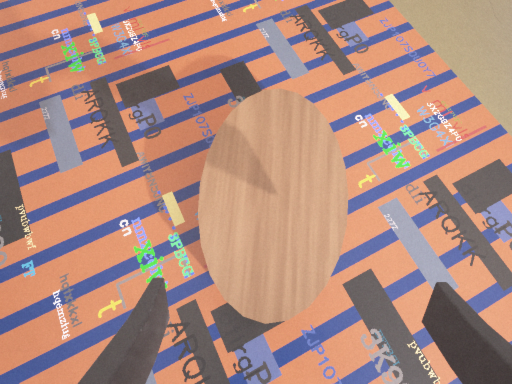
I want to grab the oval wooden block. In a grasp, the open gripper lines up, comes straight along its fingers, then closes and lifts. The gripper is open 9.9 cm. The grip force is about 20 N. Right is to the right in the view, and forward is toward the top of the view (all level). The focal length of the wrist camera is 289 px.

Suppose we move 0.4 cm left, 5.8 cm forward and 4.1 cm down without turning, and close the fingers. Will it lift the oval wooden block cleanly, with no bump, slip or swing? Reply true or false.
true

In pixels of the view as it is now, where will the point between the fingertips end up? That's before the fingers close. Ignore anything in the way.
(275, 192)

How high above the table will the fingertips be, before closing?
3.9 cm

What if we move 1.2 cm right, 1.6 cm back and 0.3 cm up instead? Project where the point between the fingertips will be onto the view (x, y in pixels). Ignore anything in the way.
(337, 349)

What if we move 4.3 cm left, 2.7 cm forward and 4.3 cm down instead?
(205, 247)

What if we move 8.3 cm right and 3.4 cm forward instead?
(491, 215)

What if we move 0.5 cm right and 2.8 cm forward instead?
(307, 228)

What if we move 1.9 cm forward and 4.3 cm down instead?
(284, 261)

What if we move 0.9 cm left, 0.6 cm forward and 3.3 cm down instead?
(268, 286)

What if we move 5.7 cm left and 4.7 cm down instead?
(177, 299)

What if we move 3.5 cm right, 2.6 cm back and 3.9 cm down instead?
(362, 357)
